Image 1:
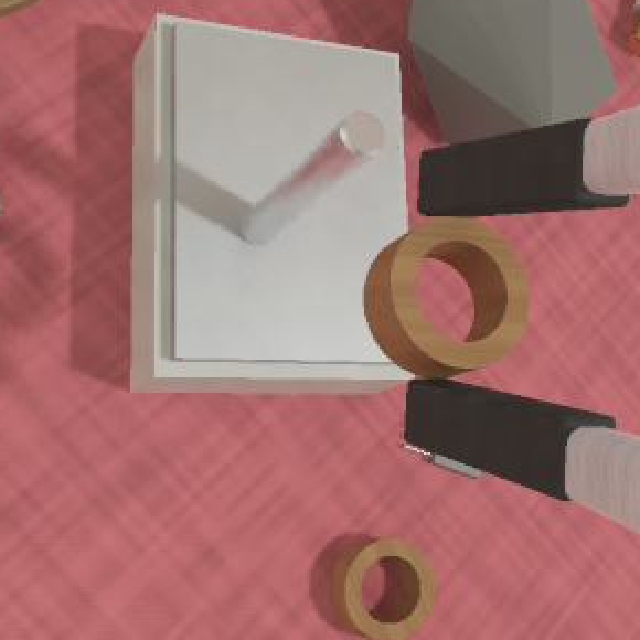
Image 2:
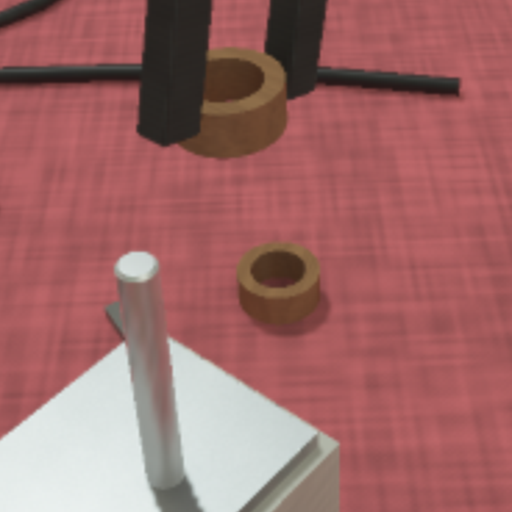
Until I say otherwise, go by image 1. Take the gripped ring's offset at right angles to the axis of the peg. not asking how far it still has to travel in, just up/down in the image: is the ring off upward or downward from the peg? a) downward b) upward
a
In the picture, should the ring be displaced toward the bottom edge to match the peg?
No
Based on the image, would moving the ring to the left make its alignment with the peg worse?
No
